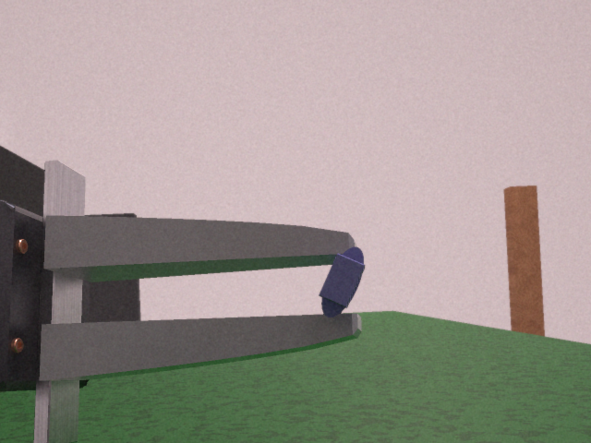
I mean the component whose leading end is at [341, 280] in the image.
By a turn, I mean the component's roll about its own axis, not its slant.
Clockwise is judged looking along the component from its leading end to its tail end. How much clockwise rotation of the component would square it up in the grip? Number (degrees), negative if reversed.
-26

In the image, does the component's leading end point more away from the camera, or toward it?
Toward

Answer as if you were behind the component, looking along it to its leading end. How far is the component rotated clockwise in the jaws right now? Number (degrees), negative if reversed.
-26

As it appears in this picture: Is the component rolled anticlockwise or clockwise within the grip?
Clockwise
